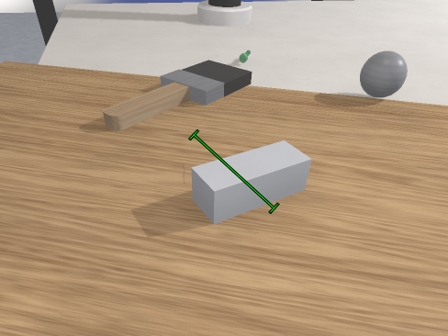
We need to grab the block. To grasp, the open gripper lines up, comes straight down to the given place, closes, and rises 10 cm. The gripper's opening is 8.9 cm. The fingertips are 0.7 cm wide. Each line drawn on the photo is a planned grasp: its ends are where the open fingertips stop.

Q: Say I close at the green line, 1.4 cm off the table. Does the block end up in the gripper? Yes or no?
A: Yes
